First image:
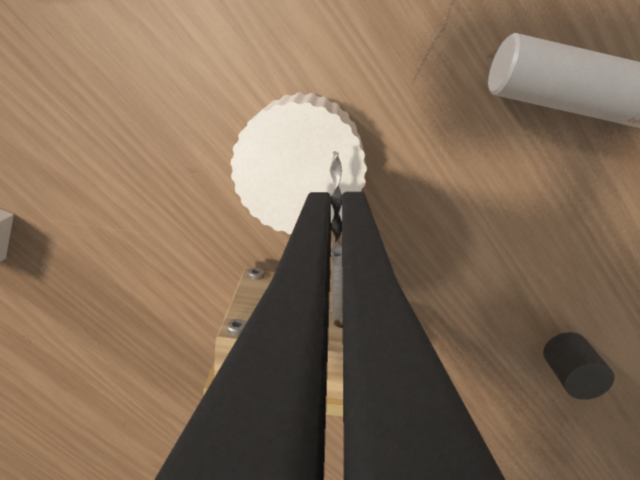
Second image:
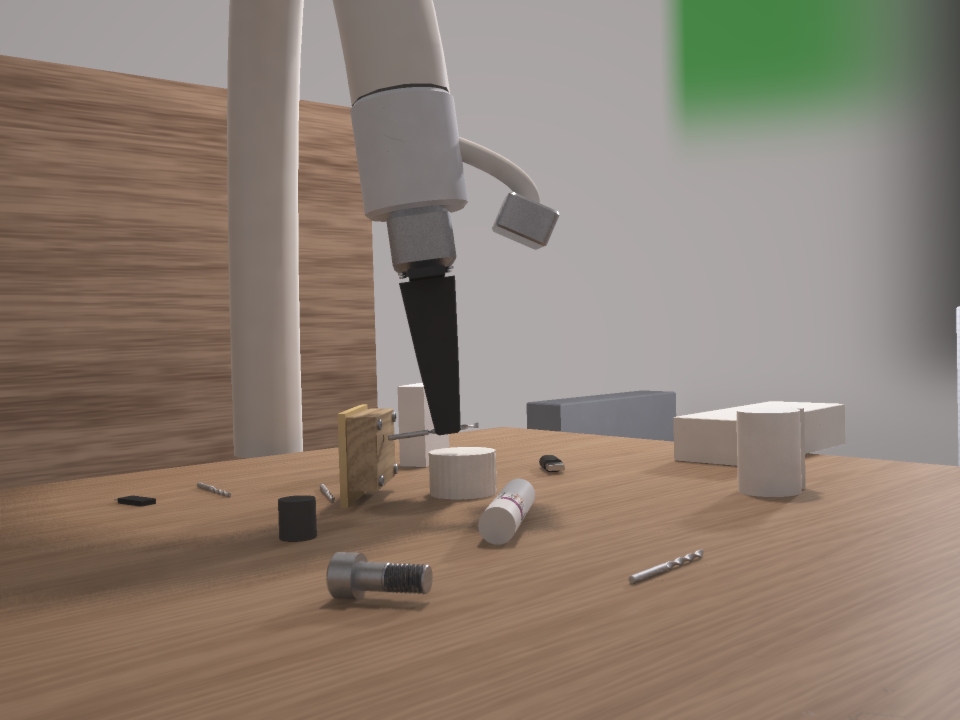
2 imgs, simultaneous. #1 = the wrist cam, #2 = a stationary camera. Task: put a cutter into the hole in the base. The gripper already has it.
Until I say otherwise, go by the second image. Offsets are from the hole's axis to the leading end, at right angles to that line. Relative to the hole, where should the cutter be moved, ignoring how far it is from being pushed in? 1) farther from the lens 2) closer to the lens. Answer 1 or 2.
2

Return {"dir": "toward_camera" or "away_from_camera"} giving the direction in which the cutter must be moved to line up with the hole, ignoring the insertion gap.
{"dir": "toward_camera"}

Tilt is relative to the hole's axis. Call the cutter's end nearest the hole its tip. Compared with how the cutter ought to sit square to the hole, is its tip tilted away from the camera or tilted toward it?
Toward it

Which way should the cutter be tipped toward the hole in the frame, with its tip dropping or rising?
rising

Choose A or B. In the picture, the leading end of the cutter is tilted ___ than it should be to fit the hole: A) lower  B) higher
A
